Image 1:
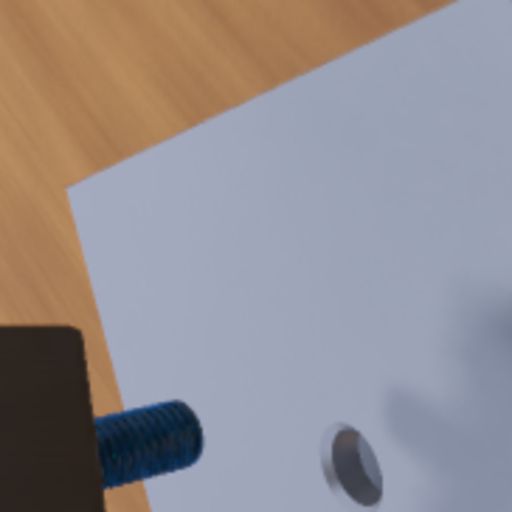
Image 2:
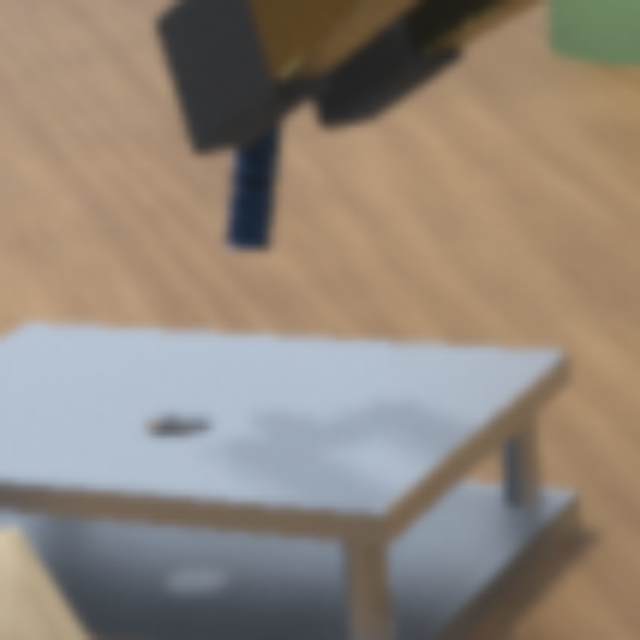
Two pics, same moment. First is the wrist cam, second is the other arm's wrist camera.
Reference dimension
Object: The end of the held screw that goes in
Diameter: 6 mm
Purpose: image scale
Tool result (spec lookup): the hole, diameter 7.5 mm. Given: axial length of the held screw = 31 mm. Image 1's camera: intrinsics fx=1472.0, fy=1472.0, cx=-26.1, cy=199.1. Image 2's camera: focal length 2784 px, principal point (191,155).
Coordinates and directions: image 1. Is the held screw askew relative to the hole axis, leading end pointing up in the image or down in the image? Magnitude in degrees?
Down, 2 deg
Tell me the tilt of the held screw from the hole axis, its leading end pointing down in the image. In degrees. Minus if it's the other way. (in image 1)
2
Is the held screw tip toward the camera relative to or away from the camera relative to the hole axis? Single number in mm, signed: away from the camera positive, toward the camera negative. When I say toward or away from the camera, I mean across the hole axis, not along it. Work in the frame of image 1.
-8.0
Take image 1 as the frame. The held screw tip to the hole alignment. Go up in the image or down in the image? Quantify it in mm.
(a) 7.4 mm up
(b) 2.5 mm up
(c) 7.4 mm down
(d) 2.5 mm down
c
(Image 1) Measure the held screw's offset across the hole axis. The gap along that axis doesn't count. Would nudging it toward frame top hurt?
Yes
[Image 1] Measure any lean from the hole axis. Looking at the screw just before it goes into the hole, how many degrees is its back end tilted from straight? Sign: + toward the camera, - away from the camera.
+10°
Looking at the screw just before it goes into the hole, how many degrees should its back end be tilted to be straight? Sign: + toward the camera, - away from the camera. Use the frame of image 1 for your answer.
-10°
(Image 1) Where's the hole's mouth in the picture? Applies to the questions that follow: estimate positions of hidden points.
(350,469)
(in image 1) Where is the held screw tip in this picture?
(182,433)
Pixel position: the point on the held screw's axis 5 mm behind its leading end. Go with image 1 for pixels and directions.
(136,444)
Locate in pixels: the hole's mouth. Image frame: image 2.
(179,424)
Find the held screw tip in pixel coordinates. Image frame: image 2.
(247,245)
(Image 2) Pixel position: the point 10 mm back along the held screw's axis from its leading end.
(255,165)
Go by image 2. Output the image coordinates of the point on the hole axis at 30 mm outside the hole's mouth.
(156,182)
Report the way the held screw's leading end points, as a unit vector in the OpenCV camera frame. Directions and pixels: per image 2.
[-0.09, 0.97, 0.24]
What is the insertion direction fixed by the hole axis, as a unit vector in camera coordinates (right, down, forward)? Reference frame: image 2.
[0.09, 0.97, 0.21]
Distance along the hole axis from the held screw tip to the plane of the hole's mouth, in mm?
20.3 mm
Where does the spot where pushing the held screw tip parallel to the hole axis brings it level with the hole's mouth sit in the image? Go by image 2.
(262,406)
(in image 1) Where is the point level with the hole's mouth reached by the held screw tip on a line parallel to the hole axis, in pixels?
(371,376)
